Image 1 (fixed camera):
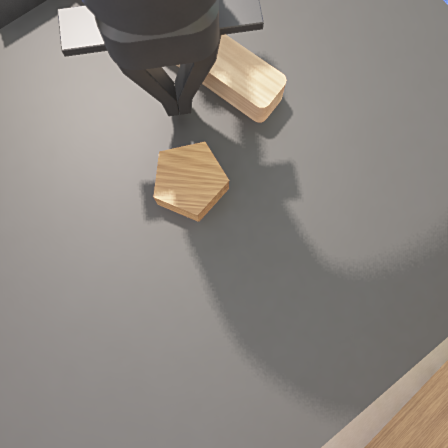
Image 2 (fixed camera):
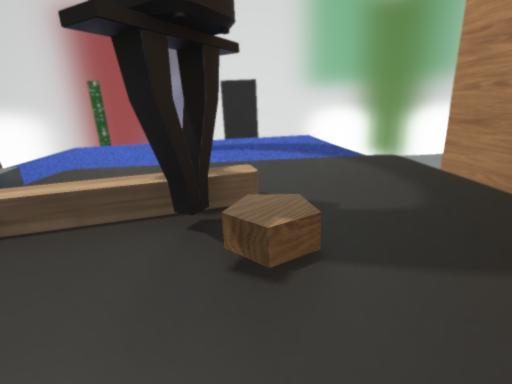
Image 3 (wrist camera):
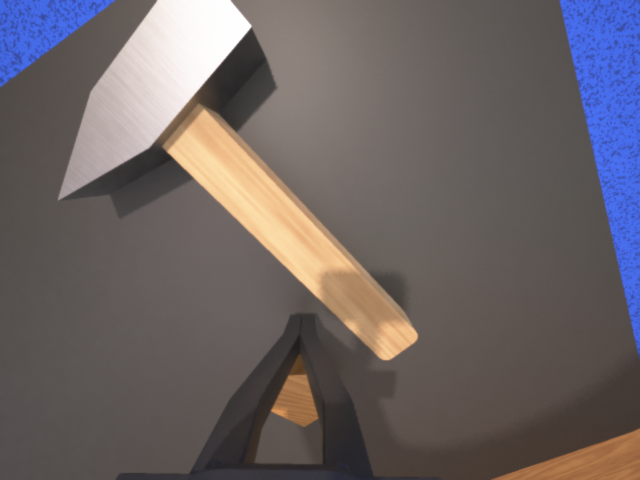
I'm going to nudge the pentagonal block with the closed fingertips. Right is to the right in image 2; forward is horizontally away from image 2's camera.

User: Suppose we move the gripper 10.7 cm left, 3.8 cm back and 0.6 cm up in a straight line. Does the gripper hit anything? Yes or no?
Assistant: No
